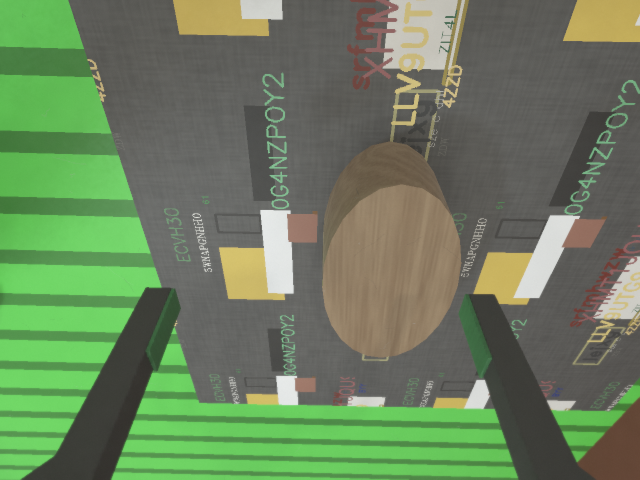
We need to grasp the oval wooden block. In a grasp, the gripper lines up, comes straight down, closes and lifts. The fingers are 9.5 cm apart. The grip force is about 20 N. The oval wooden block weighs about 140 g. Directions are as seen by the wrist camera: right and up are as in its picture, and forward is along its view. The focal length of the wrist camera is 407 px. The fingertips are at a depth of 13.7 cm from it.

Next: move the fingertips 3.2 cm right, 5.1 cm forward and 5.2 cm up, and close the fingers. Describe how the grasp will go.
It slips out as the fingers close.

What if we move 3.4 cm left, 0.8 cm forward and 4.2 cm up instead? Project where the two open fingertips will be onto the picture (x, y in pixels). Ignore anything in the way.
[89, 177] and [356, 183]

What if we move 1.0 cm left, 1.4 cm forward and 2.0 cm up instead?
[164, 238] and [421, 243]

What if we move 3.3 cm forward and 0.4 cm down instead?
[205, 296] and [434, 300]

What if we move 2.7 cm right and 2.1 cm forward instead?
[266, 290] and [512, 295]

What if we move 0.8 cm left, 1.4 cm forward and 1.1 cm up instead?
[169, 262] and [425, 267]
